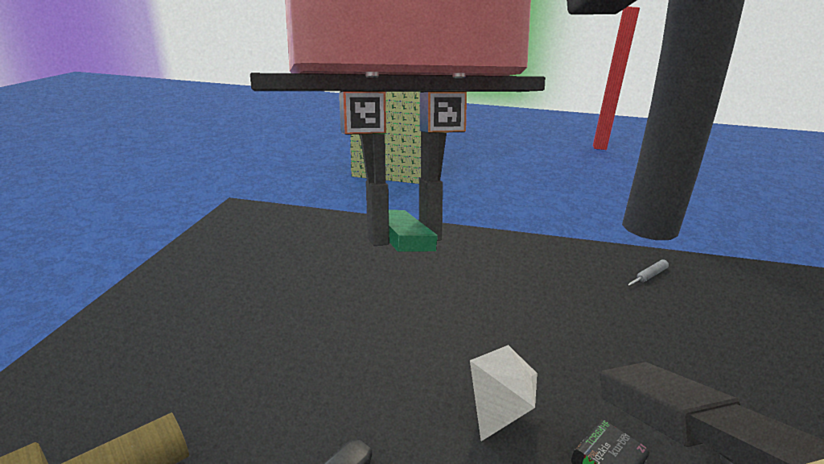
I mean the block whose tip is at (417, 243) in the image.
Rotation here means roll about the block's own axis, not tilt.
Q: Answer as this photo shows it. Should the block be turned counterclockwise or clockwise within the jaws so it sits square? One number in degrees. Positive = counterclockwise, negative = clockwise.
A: 4.5
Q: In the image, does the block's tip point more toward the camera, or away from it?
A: toward
